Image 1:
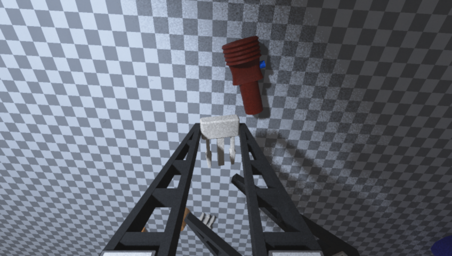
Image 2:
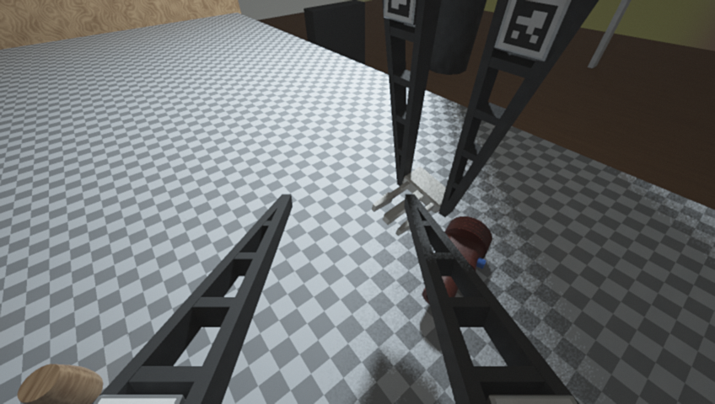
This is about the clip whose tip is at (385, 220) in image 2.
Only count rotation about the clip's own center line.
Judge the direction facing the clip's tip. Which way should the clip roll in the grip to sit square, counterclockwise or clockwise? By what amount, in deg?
Counterclockwise, 11 degrees
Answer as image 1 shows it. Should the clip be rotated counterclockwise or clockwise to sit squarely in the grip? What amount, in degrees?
Clockwise, 11 degrees
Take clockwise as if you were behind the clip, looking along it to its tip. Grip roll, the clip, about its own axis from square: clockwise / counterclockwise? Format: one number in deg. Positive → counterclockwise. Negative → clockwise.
+11
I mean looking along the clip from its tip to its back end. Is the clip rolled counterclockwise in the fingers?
No
